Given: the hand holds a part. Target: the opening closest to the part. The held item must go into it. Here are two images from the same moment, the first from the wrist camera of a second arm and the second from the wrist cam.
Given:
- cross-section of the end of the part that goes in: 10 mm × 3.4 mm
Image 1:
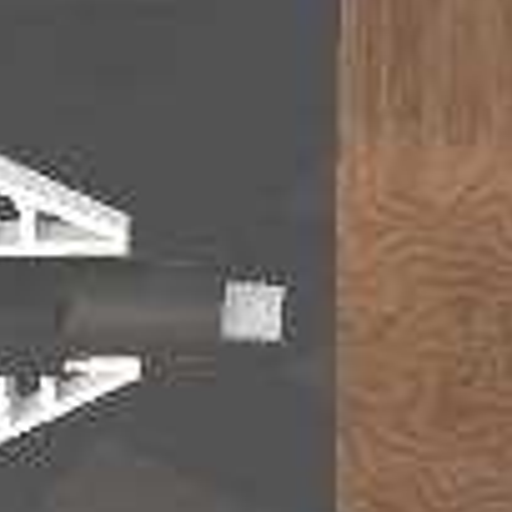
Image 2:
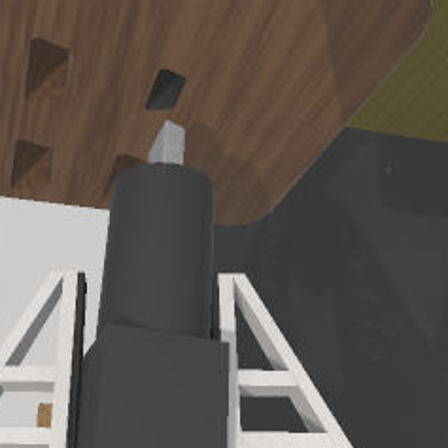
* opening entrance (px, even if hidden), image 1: (338, 314)
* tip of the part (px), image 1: (281, 315)
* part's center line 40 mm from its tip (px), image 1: (20, 303)
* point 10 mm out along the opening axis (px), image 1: (273, 313)
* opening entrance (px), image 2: (165, 91)
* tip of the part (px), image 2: (167, 139)
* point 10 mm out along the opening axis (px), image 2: (164, 145)
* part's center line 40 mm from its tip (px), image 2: (147, 403)
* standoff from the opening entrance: 8.8 mm
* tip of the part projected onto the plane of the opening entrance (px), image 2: (168, 92)
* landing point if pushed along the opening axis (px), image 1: (338, 316)
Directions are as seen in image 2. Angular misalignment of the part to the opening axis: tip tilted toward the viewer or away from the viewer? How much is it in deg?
away, 1°
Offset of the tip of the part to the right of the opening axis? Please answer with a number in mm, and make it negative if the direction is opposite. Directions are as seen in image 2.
+0.4
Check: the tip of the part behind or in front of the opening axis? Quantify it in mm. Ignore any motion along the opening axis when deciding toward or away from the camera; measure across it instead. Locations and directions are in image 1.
behind, 0.2 mm
